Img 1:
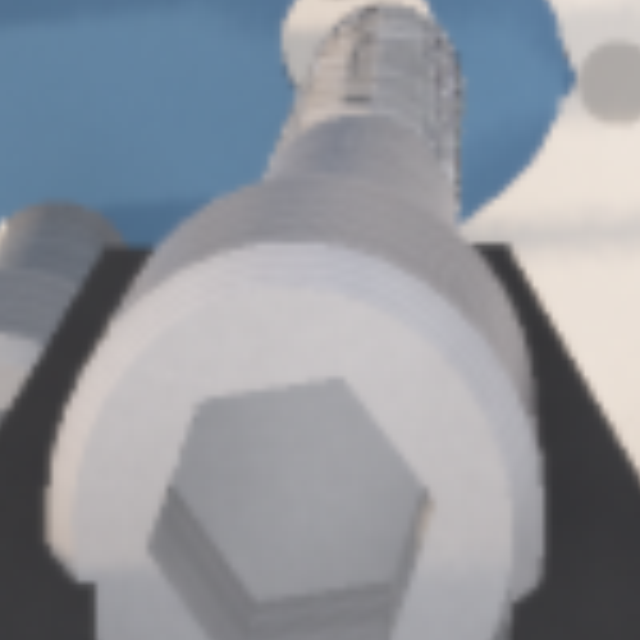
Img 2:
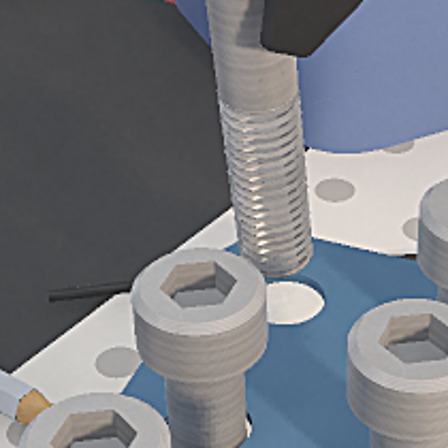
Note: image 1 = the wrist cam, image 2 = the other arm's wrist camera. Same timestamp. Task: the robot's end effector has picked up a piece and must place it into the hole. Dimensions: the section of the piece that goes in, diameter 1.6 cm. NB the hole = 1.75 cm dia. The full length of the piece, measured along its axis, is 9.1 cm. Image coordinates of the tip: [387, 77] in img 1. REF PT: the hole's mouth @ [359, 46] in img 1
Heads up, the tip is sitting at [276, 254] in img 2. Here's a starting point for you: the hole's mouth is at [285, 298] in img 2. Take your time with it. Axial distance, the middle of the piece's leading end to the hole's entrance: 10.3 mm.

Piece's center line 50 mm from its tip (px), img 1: [352, 240]
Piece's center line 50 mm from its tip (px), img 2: [256, 70]
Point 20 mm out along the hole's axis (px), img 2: [283, 225]
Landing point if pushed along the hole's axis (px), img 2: [277, 291]
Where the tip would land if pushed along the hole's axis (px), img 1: [386, 44]

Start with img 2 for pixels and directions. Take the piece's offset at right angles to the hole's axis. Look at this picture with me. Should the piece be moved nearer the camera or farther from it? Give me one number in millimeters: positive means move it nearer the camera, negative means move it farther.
+2 mm

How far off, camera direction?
2 mm too far from the camera.

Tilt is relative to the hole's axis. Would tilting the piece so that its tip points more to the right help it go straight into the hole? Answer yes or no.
no

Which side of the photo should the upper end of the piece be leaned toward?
The right.

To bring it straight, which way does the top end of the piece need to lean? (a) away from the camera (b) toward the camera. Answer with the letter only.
a

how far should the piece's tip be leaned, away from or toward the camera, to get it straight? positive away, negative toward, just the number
-6.9°

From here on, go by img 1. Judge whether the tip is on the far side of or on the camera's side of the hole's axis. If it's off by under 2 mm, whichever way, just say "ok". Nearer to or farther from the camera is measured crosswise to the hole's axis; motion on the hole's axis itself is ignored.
ok
